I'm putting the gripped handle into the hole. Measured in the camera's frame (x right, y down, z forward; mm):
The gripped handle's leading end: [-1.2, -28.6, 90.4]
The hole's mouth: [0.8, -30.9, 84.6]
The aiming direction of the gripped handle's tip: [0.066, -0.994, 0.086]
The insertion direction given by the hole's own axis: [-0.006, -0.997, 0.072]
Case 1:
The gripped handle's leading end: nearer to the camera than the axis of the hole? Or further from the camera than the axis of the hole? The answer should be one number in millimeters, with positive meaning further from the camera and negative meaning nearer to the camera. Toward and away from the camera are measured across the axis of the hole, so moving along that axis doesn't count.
6

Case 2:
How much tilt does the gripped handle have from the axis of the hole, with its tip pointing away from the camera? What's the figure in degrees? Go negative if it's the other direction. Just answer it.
1

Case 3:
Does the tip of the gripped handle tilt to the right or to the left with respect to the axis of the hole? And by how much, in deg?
right, 4°

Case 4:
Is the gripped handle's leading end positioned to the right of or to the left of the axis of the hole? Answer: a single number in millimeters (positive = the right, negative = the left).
-2
